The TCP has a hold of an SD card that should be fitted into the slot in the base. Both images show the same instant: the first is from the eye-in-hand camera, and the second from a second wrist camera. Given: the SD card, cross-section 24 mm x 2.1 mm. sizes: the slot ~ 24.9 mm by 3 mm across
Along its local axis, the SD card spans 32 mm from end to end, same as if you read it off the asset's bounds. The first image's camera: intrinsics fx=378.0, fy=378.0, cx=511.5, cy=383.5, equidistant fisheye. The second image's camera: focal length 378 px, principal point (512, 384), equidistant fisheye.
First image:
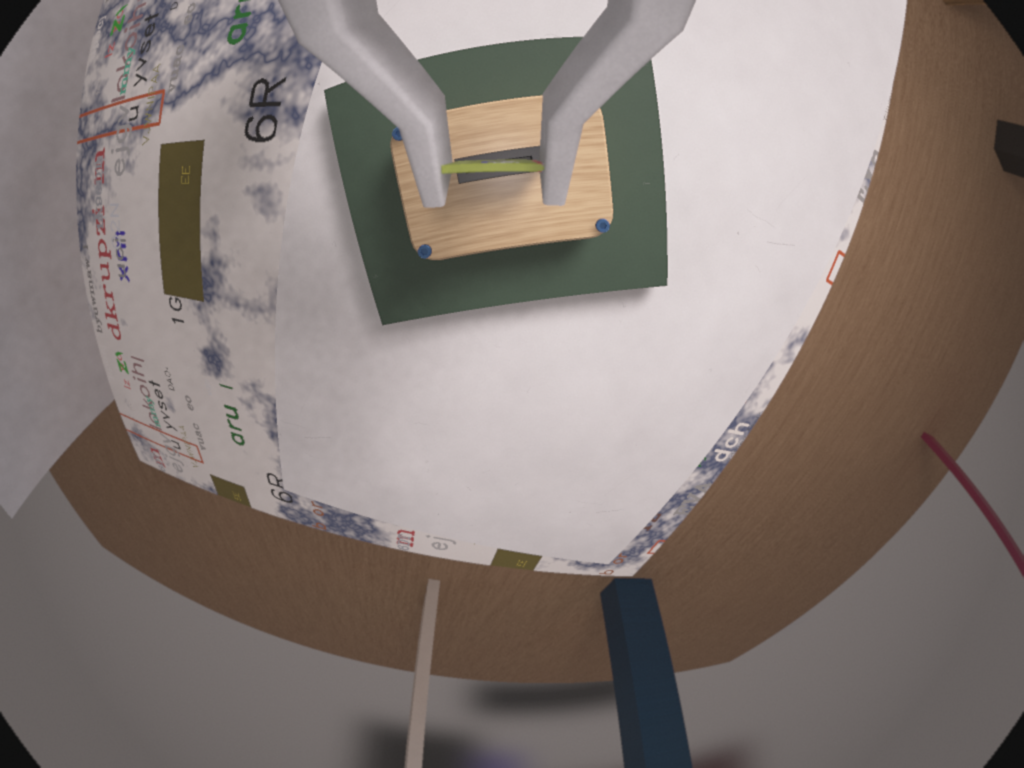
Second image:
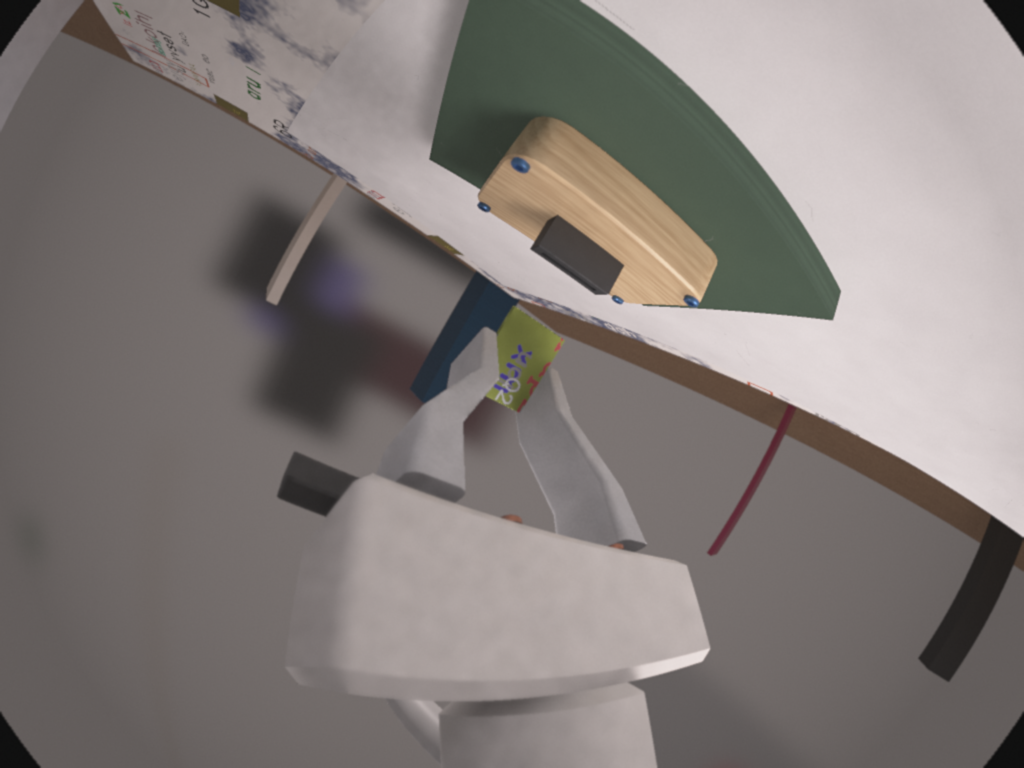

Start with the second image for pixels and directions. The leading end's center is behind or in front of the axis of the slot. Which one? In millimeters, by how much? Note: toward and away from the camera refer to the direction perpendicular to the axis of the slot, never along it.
0.0 mm
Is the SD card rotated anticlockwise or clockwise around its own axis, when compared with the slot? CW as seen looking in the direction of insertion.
clockwise
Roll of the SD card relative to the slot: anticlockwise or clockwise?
clockwise
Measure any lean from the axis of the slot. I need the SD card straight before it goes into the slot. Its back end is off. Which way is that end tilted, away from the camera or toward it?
Away from the camera.
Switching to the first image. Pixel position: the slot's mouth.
(498, 164)
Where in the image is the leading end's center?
(497, 162)
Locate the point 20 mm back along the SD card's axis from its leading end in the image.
(494, 165)
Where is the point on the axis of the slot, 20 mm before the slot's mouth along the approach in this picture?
(497, 163)
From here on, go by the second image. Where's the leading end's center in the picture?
(540, 323)
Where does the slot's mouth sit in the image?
(569, 271)
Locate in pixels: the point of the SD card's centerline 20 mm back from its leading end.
(510, 371)
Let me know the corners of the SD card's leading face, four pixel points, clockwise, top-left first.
(513, 305), (515, 306), (565, 340), (562, 339)
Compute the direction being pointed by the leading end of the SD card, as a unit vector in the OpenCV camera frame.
[0.52, -0.85, -0.08]
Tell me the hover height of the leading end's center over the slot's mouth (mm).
22.1
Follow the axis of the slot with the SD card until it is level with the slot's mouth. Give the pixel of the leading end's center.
(569, 272)
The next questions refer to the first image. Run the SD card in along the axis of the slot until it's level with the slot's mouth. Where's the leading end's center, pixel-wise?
(499, 163)
